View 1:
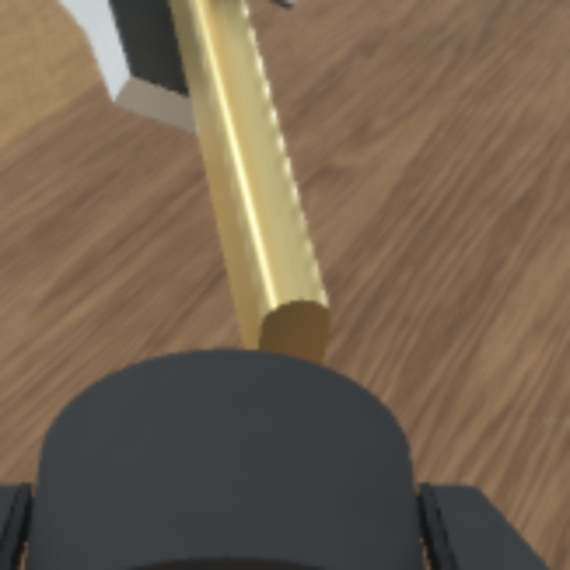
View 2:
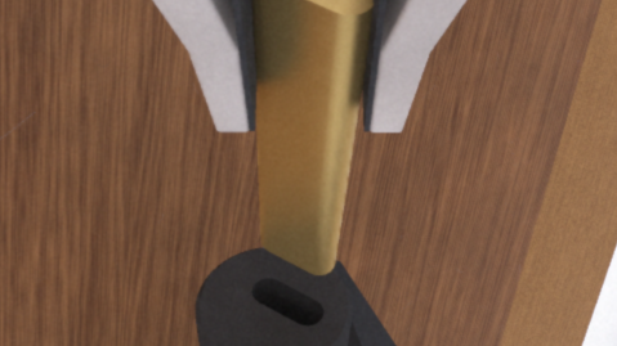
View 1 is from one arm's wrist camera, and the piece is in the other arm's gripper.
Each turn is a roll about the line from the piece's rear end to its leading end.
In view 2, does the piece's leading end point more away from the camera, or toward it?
Away

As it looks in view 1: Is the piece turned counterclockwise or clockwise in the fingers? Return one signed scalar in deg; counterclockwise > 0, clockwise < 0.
30
